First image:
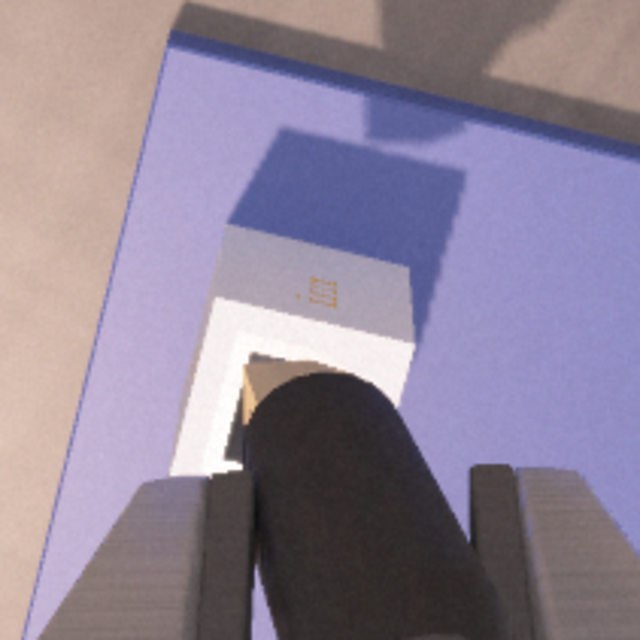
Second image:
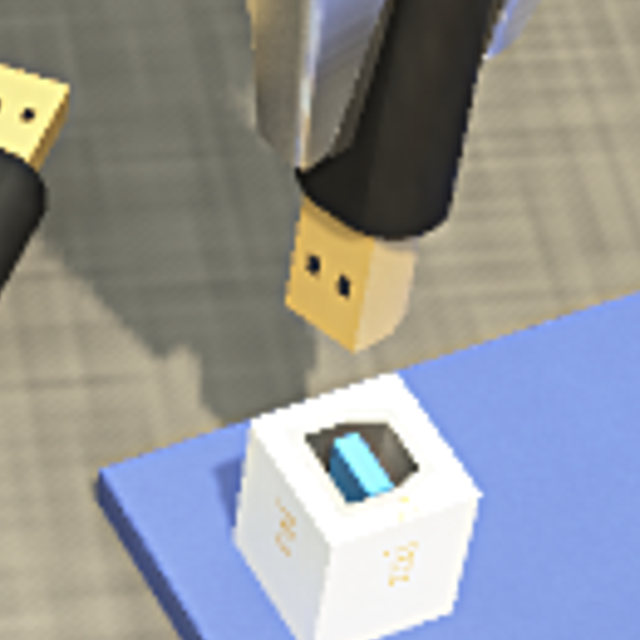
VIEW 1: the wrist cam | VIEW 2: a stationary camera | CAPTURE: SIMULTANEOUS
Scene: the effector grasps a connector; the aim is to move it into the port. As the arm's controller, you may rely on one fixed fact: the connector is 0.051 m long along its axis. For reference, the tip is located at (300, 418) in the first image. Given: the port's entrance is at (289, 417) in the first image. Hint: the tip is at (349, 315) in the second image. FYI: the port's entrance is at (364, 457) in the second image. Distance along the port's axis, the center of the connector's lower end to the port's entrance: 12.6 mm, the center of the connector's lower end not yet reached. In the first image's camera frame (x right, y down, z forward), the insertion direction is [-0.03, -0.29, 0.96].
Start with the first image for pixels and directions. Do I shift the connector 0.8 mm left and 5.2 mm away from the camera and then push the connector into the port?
Not yet. Tilt the connector's rear end 7° left and 6° away from the camera, pivoting on its tip. Roll it 16° clockwise, as seen from its rear end. Then make that move, and guide it straight in.
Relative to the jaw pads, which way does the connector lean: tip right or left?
left
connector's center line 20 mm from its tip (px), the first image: (341, 518)
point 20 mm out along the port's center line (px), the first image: (283, 542)
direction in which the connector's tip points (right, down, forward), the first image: [-0.16, -0.18, 0.97]
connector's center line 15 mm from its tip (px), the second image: (377, 165)
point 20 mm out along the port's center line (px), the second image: (396, 294)
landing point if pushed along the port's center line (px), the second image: (331, 415)
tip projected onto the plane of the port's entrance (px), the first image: (303, 348)
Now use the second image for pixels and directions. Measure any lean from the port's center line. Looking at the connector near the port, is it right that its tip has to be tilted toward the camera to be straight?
No
